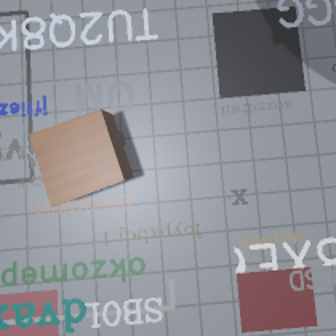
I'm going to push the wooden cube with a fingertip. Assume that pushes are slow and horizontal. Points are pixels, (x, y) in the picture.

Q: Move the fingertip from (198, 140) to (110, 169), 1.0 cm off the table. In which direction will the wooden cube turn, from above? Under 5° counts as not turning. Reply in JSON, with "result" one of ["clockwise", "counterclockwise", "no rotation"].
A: {"result": "clockwise"}
